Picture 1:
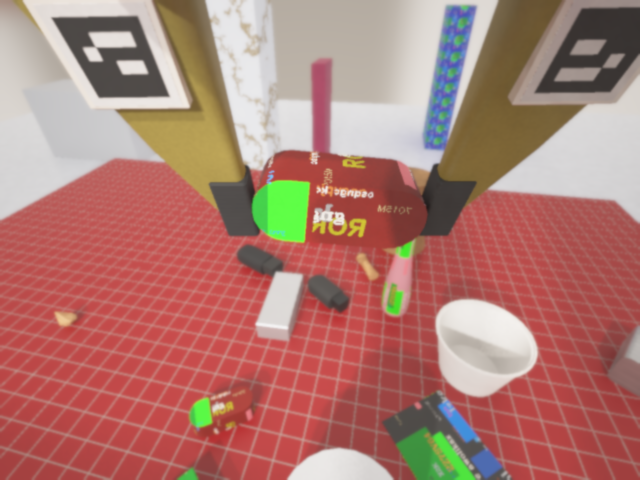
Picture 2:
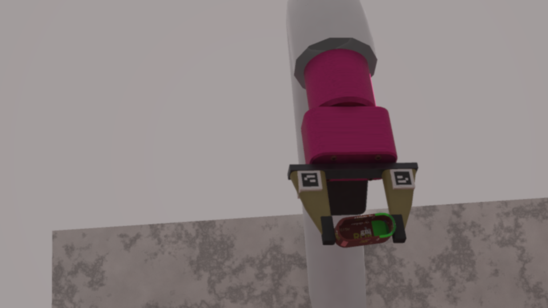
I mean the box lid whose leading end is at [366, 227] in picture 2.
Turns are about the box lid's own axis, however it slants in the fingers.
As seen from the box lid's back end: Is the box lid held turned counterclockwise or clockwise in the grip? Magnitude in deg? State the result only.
6 deg clockwise
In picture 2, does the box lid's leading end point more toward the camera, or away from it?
toward
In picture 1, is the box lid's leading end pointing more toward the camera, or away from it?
away
